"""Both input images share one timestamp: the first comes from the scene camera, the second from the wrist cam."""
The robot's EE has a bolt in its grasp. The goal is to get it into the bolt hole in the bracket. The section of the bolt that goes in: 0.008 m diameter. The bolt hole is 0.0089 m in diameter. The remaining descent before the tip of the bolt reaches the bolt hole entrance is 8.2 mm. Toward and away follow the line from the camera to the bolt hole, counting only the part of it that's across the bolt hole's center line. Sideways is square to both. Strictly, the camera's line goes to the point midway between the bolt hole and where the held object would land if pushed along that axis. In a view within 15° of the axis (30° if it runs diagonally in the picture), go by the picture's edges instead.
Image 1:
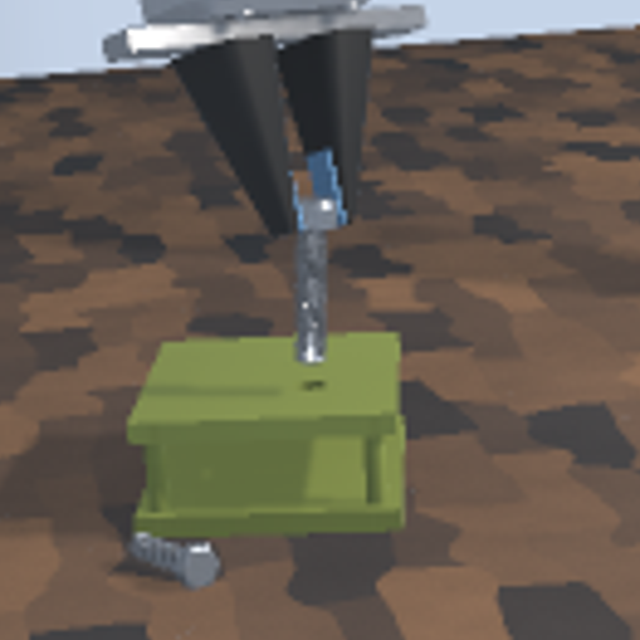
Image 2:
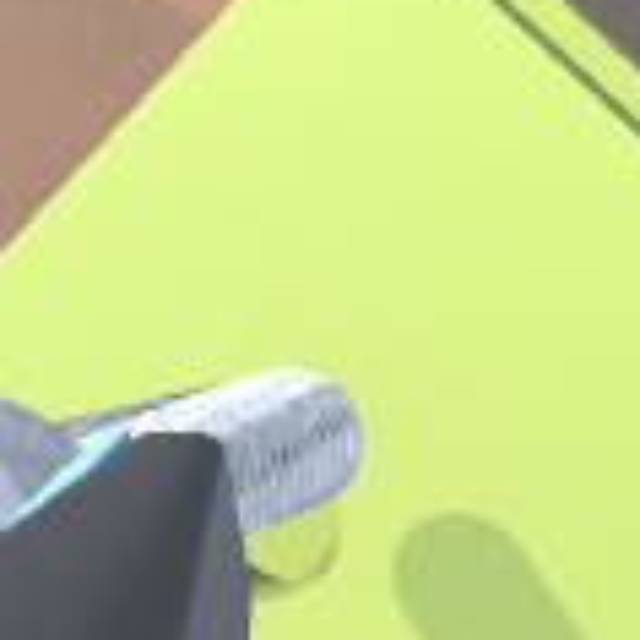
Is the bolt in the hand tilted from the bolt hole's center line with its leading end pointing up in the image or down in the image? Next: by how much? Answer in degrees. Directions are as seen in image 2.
3 degrees down

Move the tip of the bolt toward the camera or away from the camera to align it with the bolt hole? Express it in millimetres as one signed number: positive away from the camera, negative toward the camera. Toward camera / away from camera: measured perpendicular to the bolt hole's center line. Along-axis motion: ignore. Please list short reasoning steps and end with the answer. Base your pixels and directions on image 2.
Image 2: leading end at (294, 439), bolt hole at (265, 525)
Image 1: leading end at (310, 360), bolt hole at (309, 385)
Let g be the gap along the axis, d the offset away from image 2's camera, and s the offset downward in image 2
s ≈ -3.5 mm
In image 2 it looks -3.6 mm out along the axis: 0.37 g + 0.93 d + 0.03 s = -3.6
In image 1 it looks 6.2 mm out along the axis: 0.97 g + 0.22 d + 0.09 s = 6.2
Solving: g = 8.3 mm, d = -7.1 mm
So: 7.1
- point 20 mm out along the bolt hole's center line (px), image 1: (304, 307)
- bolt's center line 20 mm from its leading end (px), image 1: (310, 280)
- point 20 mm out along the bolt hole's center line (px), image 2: (122, 608)
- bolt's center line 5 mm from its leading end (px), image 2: (256, 451)
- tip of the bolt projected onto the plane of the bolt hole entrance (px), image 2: (341, 416)
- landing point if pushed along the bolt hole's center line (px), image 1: (312, 392)

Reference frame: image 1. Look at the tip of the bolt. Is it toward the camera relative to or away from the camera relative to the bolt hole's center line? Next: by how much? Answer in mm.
7.8 mm toward
